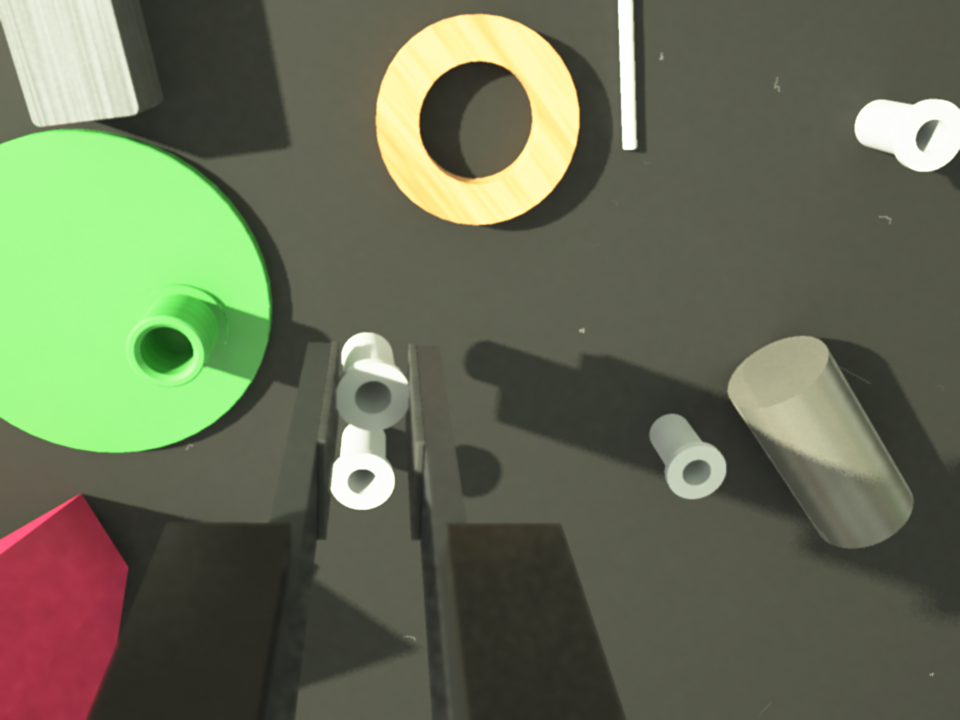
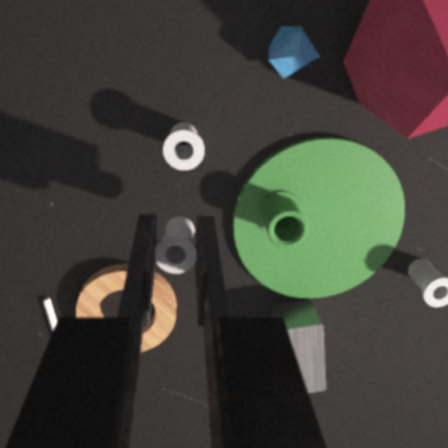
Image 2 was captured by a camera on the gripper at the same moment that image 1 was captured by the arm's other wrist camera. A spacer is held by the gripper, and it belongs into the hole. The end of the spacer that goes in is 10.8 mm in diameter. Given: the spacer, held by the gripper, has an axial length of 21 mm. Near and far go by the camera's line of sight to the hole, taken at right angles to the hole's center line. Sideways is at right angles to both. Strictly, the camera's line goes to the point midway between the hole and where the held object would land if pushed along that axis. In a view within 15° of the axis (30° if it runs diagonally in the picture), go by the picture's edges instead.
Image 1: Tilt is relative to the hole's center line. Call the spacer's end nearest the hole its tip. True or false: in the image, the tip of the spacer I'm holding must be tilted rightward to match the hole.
True

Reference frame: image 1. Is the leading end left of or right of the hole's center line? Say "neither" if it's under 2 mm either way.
Right
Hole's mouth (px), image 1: [165, 353]
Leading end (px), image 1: [367, 355]
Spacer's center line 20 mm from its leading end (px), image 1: [372, 394]
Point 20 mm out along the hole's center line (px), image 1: [141, 391]
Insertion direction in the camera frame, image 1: [-0.10, -0.38, 0.92]
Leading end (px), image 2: [180, 229]
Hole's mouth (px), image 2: [288, 229]
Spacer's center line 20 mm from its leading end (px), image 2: [175, 253]
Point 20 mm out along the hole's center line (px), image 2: [299, 253]
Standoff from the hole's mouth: 1 mm
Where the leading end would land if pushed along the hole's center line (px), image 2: [180, 229]
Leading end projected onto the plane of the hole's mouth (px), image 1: [367, 355]

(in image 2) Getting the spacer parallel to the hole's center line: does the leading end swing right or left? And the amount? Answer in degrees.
Left, 4°

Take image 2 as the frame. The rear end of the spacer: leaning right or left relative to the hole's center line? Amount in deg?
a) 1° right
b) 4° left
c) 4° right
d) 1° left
b
